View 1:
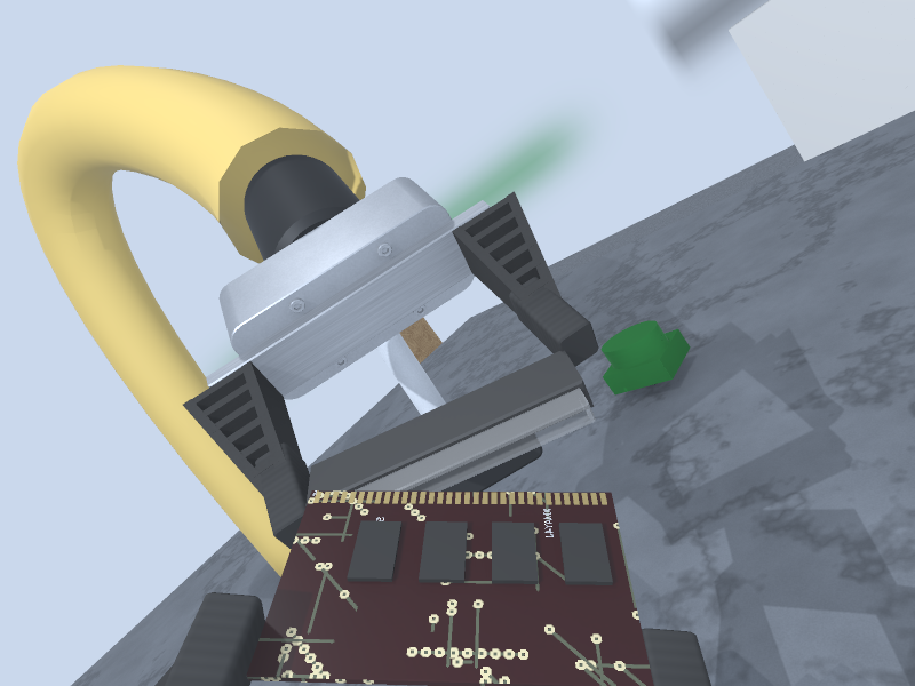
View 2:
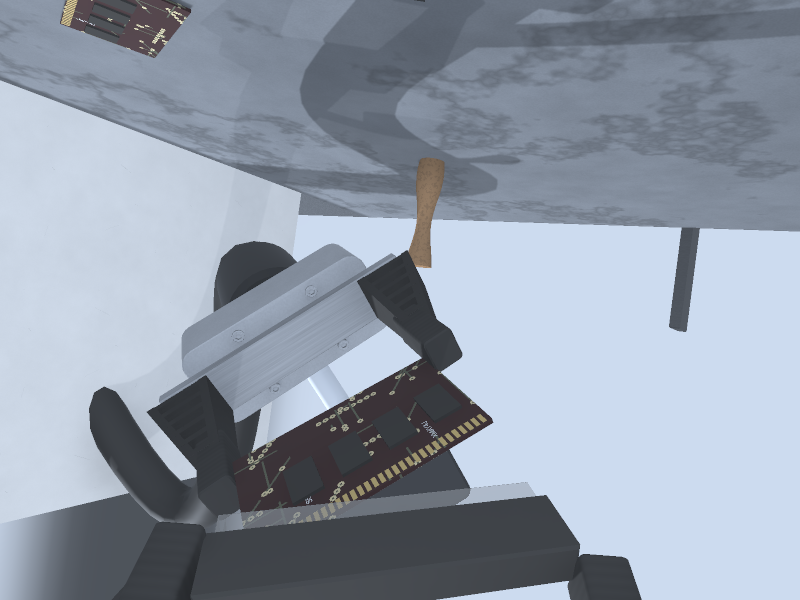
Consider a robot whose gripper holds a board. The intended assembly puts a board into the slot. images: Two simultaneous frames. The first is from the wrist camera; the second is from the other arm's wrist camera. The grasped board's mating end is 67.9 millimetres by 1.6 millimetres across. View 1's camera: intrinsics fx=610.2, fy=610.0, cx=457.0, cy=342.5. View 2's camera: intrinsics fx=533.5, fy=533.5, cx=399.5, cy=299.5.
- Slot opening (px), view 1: (452, 476)
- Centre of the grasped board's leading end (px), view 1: (459, 493)
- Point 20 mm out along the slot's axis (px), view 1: (465, 537)
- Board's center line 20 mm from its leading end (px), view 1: (453, 566)
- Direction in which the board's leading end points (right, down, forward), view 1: [0.05, -0.52, 0.85]
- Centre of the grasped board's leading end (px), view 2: (379, 489)
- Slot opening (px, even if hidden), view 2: (380, 507)
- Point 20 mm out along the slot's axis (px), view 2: (369, 458)
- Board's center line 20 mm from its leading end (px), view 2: (355, 447)
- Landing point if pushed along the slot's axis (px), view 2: (383, 506)
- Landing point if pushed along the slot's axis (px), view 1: (455, 474)
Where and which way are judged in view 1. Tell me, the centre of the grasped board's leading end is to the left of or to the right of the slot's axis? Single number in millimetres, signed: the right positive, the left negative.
0.6
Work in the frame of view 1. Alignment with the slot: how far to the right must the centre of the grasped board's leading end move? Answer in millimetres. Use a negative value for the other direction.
-0.6
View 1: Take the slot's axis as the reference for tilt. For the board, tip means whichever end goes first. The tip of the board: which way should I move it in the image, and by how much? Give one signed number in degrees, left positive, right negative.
11°
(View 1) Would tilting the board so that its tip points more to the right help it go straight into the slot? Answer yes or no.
no
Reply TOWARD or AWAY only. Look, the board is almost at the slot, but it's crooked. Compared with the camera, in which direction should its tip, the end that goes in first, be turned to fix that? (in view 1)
AWAY
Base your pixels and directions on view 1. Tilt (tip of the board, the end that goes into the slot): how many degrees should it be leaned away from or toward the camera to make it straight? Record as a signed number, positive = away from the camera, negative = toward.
3°
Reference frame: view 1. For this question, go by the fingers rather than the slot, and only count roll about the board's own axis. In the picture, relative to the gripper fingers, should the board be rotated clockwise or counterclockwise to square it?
It should be rotated clockwise.
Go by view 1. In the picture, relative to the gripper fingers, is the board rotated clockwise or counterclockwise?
It's rotated counterclockwise.
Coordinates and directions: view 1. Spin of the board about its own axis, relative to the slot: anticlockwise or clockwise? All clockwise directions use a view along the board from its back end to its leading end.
Clockwise
